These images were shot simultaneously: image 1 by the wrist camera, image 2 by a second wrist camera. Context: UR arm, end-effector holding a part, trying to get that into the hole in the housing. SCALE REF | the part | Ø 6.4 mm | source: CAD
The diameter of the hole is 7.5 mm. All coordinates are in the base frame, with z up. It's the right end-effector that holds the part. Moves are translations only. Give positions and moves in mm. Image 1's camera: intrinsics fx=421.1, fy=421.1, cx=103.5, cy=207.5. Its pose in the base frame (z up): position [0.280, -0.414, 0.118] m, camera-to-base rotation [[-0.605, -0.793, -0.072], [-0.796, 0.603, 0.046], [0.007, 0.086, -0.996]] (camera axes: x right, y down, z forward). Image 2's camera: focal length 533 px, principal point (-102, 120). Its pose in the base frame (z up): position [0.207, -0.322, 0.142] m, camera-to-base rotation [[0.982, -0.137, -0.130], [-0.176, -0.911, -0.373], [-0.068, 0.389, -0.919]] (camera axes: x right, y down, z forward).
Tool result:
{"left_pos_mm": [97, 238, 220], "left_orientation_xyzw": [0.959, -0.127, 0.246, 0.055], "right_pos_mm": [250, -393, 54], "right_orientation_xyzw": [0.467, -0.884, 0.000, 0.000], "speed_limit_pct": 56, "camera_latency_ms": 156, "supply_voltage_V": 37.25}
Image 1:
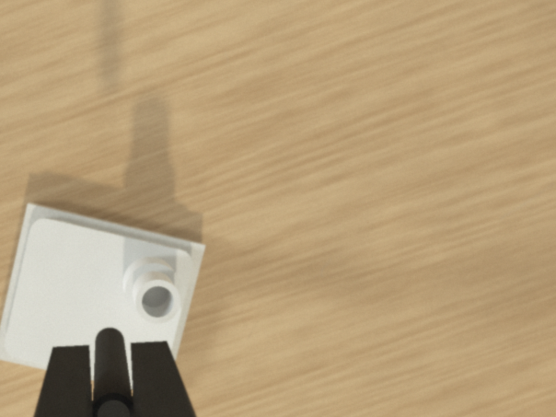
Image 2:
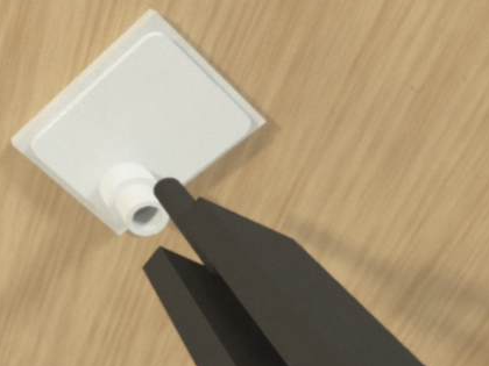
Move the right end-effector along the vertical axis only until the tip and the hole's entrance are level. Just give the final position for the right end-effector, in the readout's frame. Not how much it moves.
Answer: [250, -393, 47]
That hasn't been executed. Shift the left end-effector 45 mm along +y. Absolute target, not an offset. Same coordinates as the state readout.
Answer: [97, 283, 220]
